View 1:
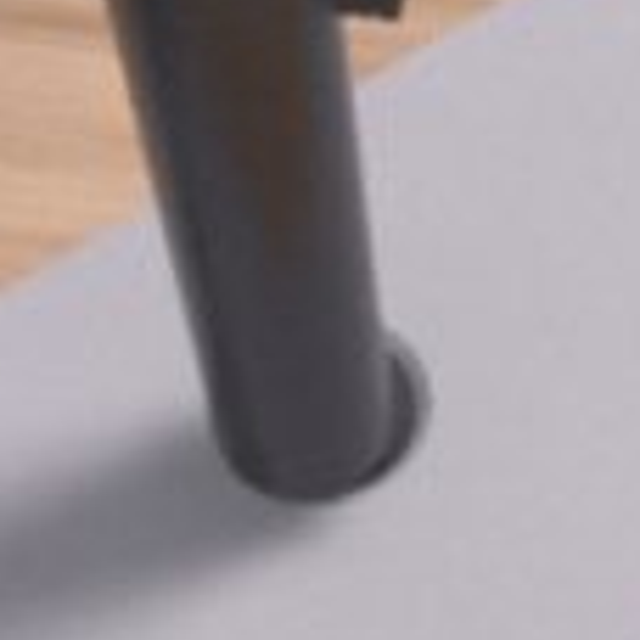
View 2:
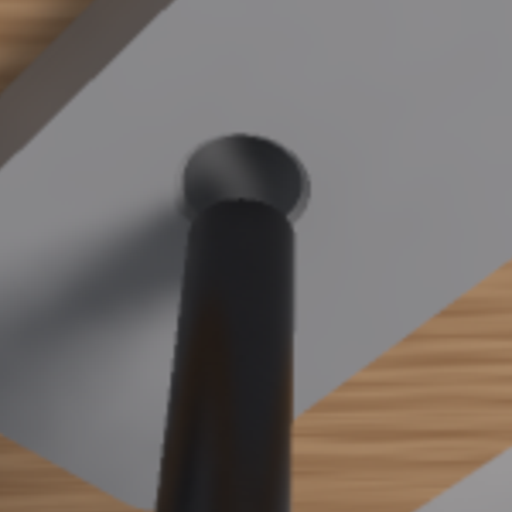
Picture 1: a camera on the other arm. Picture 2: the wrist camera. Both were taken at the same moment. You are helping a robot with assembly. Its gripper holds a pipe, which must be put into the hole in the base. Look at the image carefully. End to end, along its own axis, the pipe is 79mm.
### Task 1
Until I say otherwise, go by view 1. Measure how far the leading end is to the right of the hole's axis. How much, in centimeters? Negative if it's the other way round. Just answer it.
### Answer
-0.14

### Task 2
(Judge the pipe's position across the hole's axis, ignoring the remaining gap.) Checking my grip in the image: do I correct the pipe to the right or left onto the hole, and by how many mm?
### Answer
Right, 1.4 mm

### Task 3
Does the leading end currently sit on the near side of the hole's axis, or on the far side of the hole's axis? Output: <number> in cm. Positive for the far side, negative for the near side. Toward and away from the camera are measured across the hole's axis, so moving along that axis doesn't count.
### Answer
-0.36
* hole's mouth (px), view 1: [320, 406]
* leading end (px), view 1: [303, 420]
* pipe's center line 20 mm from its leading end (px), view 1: [276, 277]
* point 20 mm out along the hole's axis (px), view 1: [296, 267]
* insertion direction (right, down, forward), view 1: [-0.02, 0.53, 0.85]
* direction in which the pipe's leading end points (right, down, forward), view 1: [-0.02, 0.53, 0.85]
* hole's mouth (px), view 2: [242, 189]
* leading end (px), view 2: [242, 241]
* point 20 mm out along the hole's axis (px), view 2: [233, 304]
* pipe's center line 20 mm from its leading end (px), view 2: [233, 363]
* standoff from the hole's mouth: 0.50 cm
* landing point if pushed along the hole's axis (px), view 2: [243, 214]
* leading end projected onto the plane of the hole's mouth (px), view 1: [309, 451]
